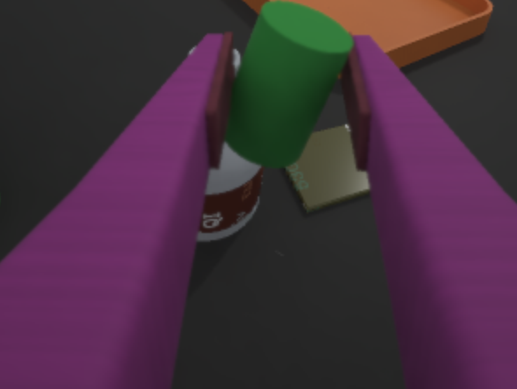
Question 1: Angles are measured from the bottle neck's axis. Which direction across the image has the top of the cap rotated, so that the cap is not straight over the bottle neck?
Right

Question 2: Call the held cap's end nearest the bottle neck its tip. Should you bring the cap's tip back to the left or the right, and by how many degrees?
The right, 14°

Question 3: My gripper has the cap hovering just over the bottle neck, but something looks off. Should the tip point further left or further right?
Further right.

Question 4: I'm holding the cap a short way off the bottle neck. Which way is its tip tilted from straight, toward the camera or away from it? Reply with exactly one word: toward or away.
toward

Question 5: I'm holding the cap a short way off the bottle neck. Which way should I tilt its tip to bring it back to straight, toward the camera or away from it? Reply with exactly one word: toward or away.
away

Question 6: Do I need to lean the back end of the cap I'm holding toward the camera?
Yes.

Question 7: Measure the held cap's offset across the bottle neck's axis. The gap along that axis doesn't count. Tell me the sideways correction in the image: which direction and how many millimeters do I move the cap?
Left, 14.4 mm

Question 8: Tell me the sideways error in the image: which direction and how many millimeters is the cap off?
Right, 14.4 mm

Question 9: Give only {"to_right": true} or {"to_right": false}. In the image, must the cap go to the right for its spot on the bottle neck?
{"to_right": false}

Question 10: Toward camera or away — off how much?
34.9 mm toward the camera.

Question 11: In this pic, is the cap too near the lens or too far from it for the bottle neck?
Too near
